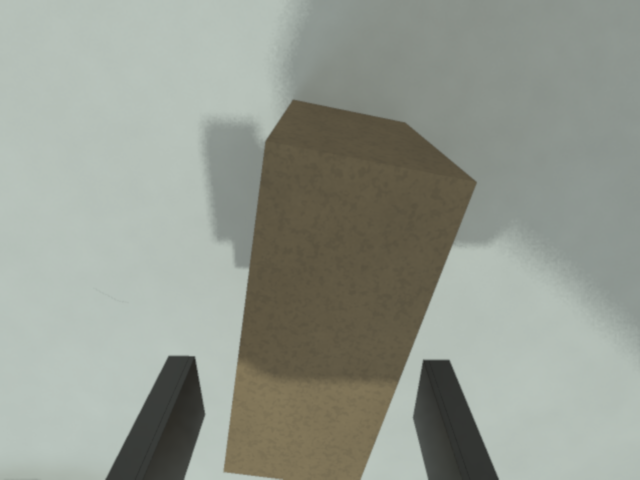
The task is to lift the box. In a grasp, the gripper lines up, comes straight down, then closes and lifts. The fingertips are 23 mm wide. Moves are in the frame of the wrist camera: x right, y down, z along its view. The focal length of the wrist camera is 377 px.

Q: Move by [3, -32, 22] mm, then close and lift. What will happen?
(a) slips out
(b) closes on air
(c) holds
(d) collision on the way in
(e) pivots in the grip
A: c

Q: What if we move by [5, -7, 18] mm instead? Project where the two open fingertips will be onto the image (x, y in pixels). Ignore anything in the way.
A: [234, 344] and [419, 346]

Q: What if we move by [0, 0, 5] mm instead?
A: [206, 379] and [412, 382]

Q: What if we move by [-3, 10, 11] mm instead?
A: [201, 404] and [398, 406]
